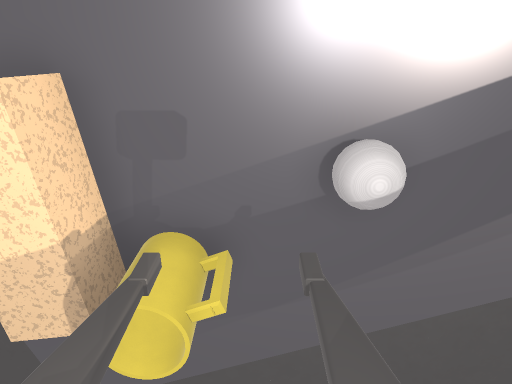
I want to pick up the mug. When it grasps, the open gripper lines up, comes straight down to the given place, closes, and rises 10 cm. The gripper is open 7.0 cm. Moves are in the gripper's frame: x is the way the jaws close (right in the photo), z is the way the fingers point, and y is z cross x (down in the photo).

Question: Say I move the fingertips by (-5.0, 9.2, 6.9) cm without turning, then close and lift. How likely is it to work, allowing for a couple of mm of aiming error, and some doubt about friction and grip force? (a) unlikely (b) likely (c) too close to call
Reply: b

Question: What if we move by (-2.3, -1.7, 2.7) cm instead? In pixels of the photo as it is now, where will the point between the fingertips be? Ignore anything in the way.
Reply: (192, 207)

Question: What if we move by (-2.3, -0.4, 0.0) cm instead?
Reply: (184, 252)

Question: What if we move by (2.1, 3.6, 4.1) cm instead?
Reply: (268, 271)

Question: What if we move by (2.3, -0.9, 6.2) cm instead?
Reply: (271, 196)
